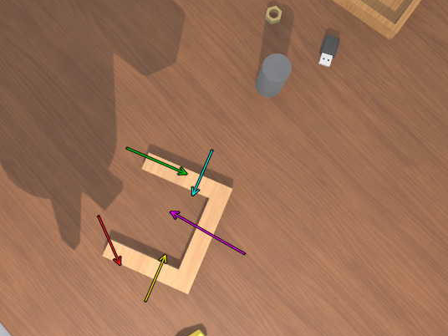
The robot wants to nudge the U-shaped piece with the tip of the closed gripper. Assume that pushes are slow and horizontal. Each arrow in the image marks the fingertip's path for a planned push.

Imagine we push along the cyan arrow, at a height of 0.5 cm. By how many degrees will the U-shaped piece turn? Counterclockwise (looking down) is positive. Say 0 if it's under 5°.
0

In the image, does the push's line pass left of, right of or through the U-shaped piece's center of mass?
Through it

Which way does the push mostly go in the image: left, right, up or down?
down

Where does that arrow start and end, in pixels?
From (212, 150) to (192, 194)
